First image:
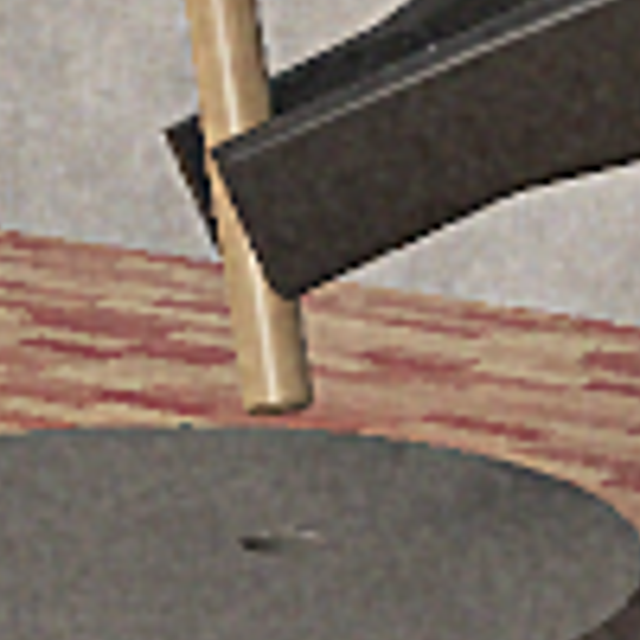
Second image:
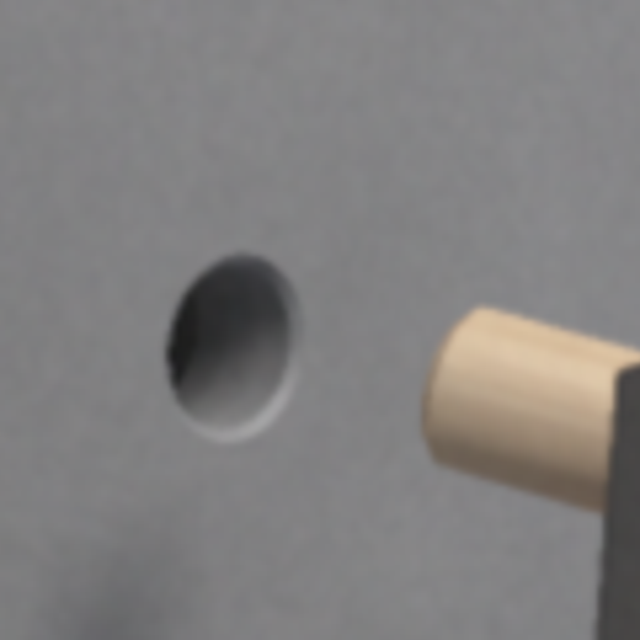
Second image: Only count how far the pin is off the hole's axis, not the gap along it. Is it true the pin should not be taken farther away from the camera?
No

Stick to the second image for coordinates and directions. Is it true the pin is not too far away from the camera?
Yes

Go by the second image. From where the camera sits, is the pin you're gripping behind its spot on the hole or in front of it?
In front

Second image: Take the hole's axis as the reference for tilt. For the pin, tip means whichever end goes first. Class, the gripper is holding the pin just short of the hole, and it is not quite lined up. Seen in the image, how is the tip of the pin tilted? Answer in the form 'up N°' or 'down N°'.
up 5°

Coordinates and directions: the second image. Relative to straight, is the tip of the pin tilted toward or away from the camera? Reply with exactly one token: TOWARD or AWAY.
TOWARD

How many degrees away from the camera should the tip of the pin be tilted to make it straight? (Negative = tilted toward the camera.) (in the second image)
19°

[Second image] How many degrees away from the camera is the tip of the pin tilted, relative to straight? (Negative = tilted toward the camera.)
-19°
